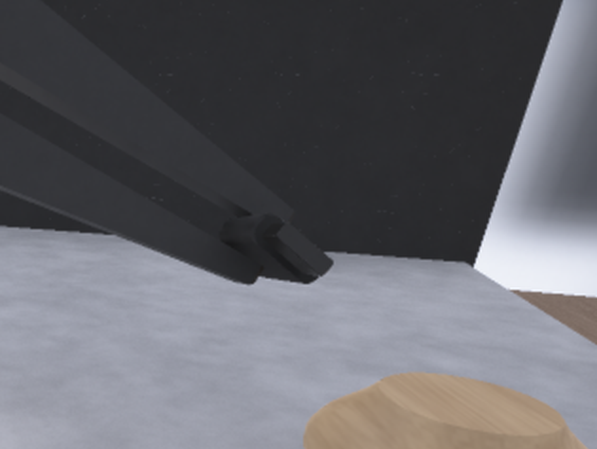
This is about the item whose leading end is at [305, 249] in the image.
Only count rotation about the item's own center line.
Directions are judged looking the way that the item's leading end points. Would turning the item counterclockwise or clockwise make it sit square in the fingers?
clockwise

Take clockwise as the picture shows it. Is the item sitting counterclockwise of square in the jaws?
no

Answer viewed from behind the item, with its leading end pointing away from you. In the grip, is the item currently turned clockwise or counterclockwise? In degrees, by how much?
counterclockwise, 9.9°

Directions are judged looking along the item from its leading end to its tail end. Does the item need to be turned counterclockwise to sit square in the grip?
yes
